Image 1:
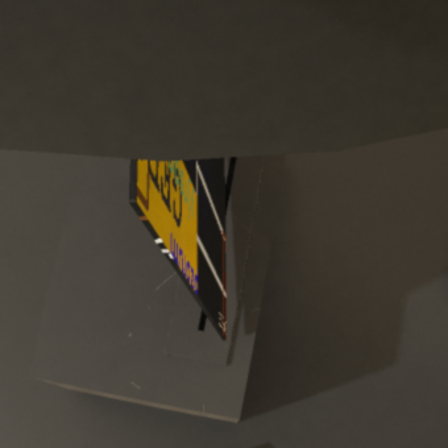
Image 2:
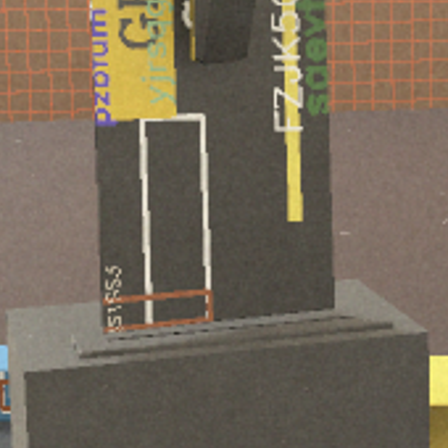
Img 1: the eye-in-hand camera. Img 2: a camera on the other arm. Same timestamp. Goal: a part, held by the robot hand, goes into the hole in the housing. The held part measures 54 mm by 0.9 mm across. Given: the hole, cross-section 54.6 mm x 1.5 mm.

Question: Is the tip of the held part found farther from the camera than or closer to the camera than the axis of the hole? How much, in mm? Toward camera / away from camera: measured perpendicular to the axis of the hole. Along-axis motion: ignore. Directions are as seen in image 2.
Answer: 1.5 mm closer
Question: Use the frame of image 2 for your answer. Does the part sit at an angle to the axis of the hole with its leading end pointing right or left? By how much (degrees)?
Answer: 0°
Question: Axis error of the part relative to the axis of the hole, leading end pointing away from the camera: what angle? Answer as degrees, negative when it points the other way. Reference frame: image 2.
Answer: -7
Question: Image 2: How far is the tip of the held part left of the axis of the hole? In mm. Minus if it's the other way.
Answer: 2.2
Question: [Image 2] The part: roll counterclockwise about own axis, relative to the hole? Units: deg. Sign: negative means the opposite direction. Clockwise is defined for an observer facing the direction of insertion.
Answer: 11
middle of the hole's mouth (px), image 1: [221, 220]
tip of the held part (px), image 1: [224, 228]
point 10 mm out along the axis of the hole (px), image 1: [221, 207]
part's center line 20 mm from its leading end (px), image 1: [212, 197]
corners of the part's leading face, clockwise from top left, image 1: [220, 132], [224, 132], [226, 334], [222, 334]
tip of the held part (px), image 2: [223, 320]
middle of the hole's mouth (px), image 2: [233, 327]
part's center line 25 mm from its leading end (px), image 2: [219, 204]
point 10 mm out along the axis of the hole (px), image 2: [232, 283]
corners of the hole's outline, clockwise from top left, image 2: [111, 338], [349, 315], [351, 317], [112, 340]
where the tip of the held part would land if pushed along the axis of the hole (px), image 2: [223, 330]
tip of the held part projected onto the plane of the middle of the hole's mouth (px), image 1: [224, 230]
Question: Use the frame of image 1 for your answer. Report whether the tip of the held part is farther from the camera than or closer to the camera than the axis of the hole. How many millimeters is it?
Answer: 2.6 mm closer
